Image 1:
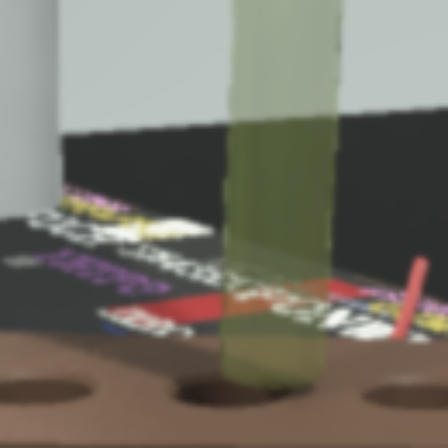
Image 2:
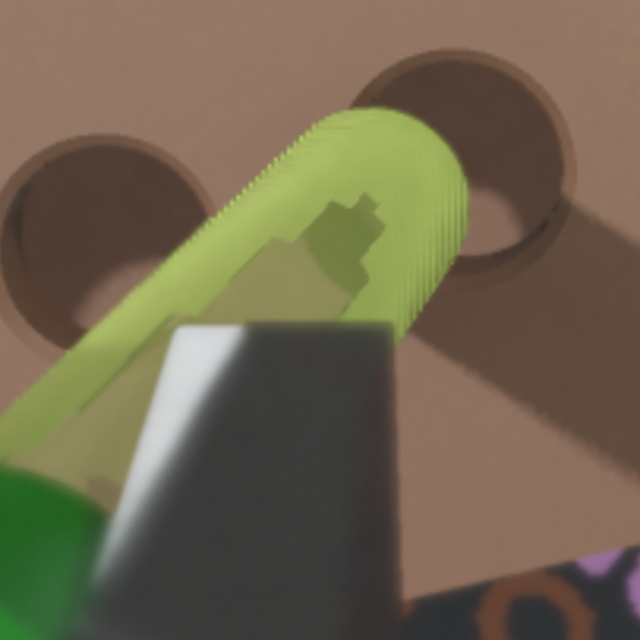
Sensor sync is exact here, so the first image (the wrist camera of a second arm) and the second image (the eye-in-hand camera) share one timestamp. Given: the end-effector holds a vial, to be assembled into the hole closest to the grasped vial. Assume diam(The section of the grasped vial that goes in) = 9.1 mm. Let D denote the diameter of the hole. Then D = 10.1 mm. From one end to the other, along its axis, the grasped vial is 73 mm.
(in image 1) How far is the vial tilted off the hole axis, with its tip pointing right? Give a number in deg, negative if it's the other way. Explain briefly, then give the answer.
Tip at (271, 375)
30 mm back along its center line: (286, 33)
If it were straight, that would be at (273, 32)
The difference has a component of 13.5 px right
At about 11.97 px/mm, that's 13.5 / 11.97 = 1.1 mm
Its rear end leans asin(1.1 / 30) = 2° that way, so its tip points left
=> -2

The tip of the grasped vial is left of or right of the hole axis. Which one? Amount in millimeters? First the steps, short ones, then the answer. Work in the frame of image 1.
Tip at (271, 375), hole at (228, 389)
Gap along the axis ≈ 1.3 mm
Pushed straight in, it lands at (271, 389)
Its miss has a component of 43.1 px right
Scale that way ≈ 11.39 px/mm
Offset = 43.1 / 11.39 = 3.8 mm
=> Right, 3.8 mm

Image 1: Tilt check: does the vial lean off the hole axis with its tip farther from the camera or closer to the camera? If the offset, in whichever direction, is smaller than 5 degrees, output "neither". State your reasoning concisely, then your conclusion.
If it were straight, the vial would be seen about 74° from end-on
It's seen about 74° from end-on
Its rear end leans 74 - 74 = 0°
=> neither

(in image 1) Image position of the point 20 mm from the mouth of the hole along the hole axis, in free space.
(228, 164)

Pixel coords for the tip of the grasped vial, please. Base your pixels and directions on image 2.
(374, 202)

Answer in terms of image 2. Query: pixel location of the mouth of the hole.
(454, 170)

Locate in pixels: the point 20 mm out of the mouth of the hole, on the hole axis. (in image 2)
(403, 261)

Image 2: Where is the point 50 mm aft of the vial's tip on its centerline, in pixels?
(109, 513)

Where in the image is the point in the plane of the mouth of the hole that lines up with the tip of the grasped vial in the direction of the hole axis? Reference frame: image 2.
(377, 197)

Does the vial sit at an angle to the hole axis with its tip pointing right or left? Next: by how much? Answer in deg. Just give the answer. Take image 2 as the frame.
Right, 2 degrees

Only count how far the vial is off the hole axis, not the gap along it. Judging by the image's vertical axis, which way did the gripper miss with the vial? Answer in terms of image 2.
Down
